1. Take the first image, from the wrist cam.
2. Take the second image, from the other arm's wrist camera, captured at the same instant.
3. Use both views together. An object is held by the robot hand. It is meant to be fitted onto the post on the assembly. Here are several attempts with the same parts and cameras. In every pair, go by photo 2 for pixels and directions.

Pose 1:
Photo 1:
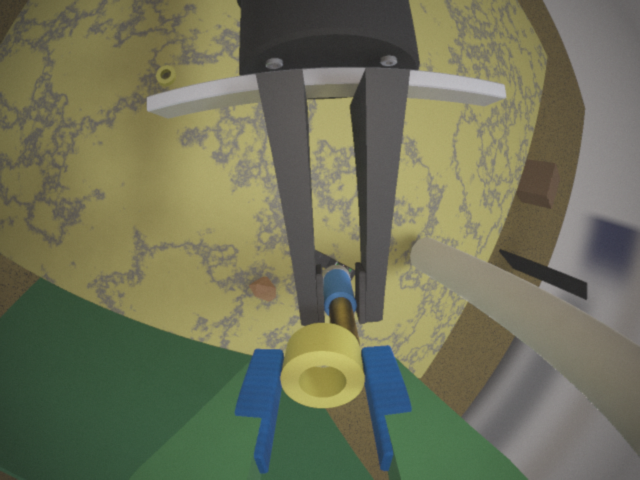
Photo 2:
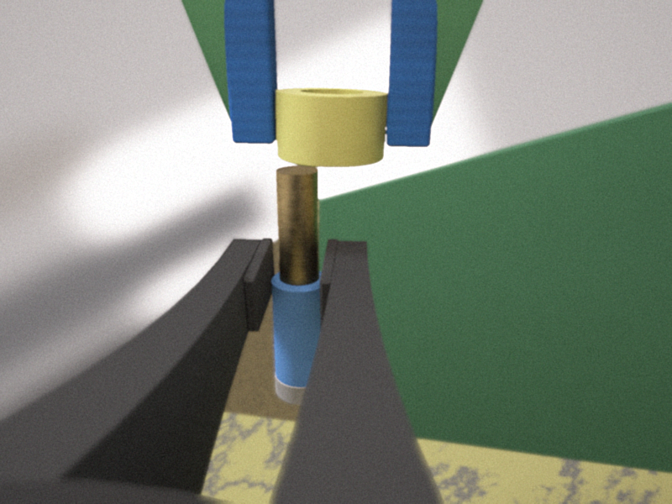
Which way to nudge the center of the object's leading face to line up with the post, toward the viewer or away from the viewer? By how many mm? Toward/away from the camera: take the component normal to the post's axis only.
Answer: 1 mm away
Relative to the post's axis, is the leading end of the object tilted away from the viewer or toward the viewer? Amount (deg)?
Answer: 1° toward
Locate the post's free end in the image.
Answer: (297, 169)
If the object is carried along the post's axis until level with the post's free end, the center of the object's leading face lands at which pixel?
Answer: (330, 170)

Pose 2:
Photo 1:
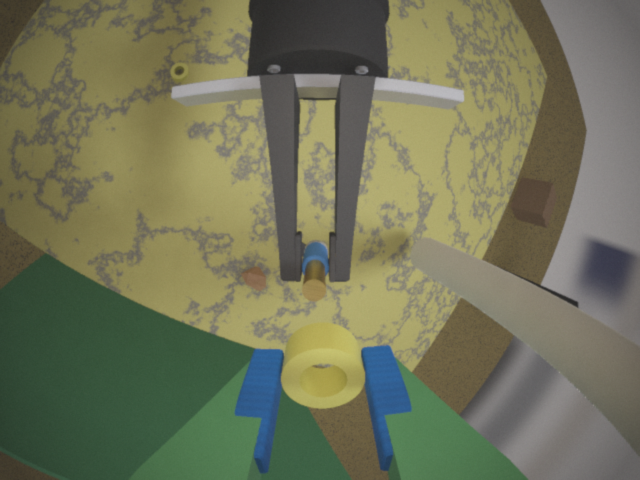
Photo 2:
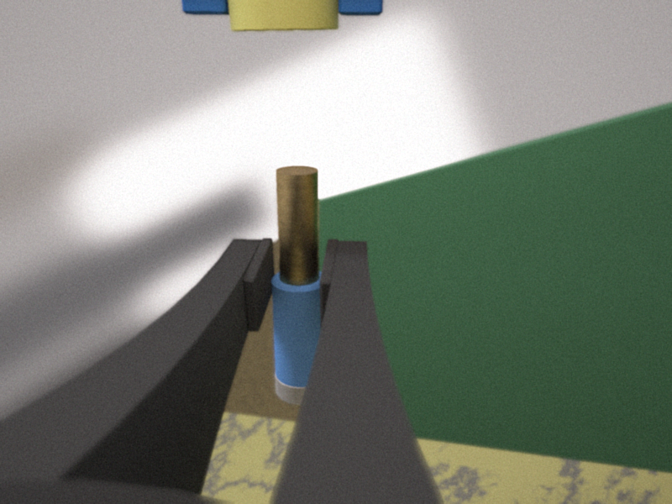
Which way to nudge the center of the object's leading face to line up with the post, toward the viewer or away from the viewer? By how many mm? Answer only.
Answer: 9 mm toward
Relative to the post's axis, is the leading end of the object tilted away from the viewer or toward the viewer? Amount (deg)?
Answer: 0°
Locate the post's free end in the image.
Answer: (297, 169)
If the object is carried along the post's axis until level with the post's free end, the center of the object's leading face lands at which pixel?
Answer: (289, 160)

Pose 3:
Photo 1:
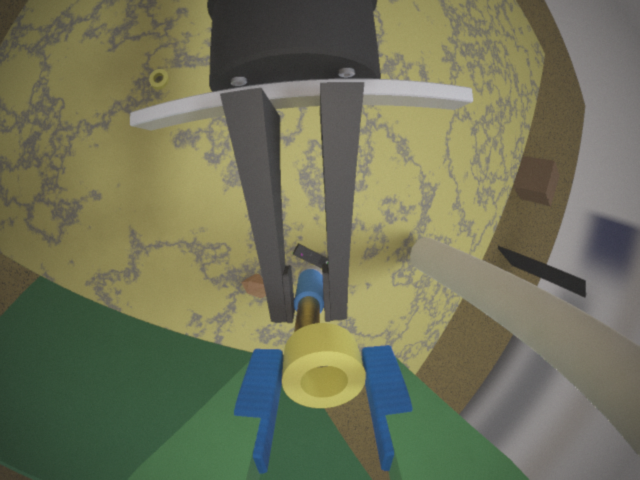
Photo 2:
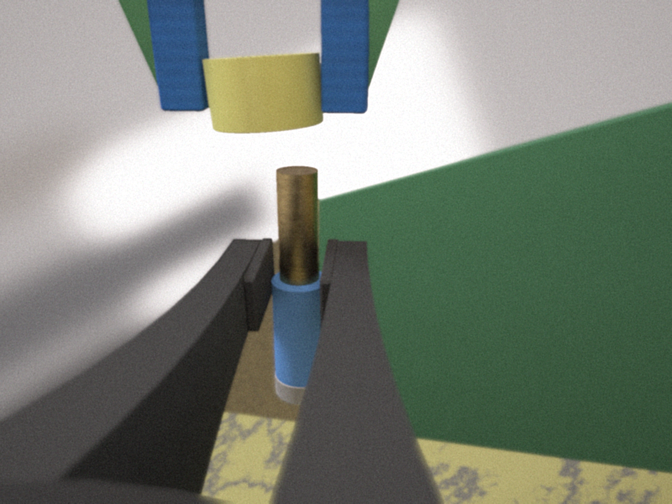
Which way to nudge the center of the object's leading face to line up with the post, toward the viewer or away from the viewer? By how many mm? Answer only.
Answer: 2 mm away
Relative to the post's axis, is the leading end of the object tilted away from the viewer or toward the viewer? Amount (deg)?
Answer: 1° toward
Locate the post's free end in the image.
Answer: (297, 169)
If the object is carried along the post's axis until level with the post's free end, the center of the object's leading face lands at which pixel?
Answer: (270, 172)

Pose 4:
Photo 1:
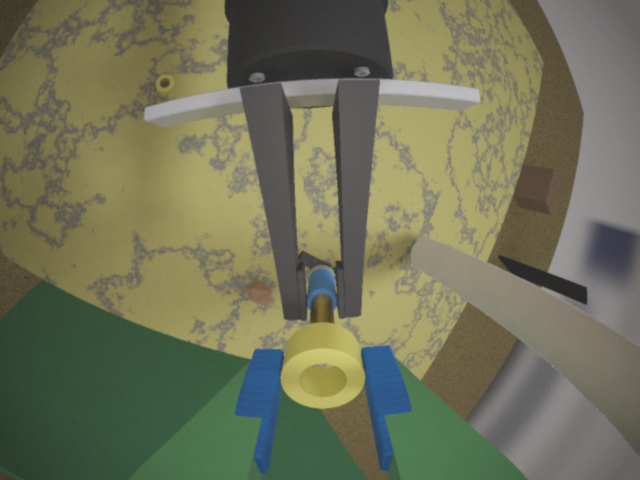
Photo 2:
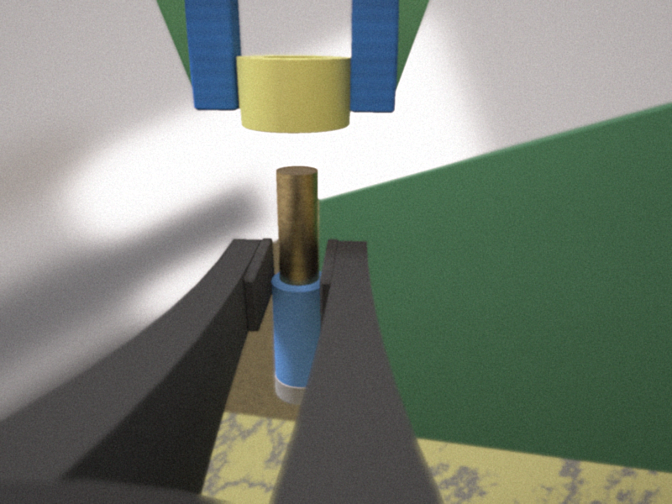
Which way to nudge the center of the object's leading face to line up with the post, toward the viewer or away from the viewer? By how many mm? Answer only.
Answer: 0 mm
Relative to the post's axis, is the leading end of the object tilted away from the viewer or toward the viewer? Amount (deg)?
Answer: 0°
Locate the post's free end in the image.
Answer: (297, 169)
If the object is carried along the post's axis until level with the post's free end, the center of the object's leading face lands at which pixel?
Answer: (297, 169)
